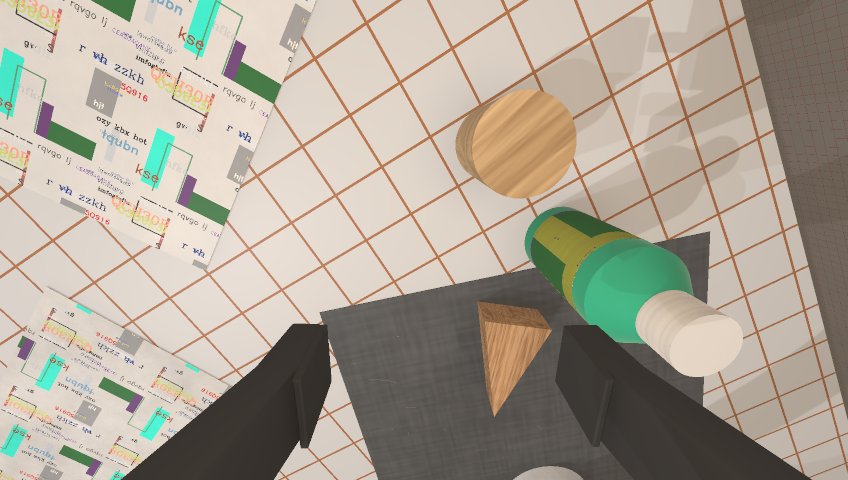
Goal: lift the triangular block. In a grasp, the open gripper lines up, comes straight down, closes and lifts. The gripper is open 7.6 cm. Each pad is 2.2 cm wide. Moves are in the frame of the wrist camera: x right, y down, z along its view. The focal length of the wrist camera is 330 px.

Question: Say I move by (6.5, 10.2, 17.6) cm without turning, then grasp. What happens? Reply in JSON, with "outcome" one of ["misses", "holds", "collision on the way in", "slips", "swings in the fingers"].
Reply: {"outcome": "holds"}

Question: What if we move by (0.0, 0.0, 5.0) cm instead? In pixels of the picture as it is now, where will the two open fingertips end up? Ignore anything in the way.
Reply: (359, 317) and (516, 318)

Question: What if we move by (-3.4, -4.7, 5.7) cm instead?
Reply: (295, 219) and (446, 221)

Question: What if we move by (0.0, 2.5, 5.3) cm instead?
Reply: (360, 366) and (515, 366)

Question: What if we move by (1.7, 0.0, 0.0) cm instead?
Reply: (381, 353) and (609, 353)

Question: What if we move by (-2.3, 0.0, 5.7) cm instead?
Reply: (315, 314) and (466, 315)

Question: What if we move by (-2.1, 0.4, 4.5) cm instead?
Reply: (313, 327) and (475, 328)

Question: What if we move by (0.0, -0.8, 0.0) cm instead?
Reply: (329, 328) and (558, 329)
